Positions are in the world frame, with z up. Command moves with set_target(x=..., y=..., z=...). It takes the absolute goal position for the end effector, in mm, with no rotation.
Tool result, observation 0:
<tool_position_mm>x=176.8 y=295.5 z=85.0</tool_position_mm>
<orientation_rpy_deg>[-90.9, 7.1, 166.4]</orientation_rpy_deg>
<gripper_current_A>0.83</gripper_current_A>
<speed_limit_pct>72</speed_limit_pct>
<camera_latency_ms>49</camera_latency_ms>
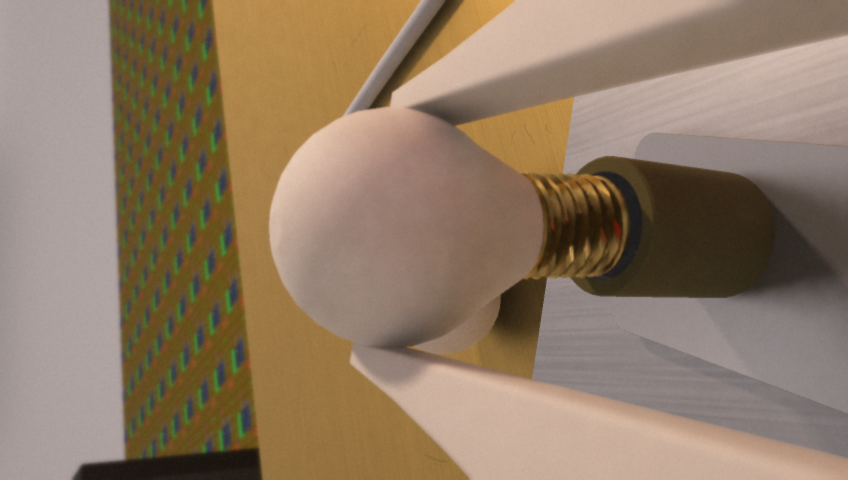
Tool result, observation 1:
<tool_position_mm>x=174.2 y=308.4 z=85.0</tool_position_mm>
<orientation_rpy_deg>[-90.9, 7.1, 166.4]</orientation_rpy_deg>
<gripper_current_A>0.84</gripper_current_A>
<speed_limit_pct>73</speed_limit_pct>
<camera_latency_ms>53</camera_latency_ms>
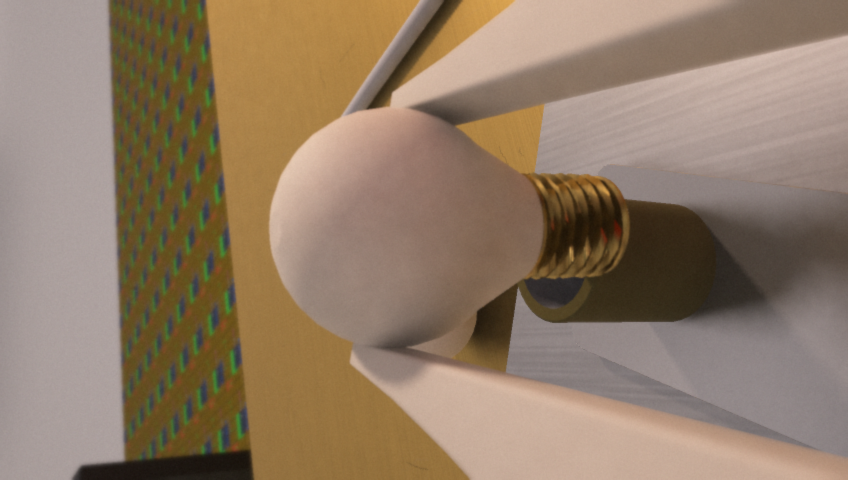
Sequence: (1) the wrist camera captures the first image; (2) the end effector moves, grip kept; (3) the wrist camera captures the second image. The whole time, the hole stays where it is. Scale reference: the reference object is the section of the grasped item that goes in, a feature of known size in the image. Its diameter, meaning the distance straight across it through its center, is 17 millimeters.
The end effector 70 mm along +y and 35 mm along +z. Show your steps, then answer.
Now at x=174.2 y=308.4 z=85.0
Move by x=0.0 y=70.0 z=35.0
x: 174.2 + 0.0 = 174.2
y: 308.4 + 70.0 = 378.4
z: 85.0 + 35.0 = 120.0
=> set_target(x=174.2, y=378.4, z=120.0)
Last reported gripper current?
0.84 A
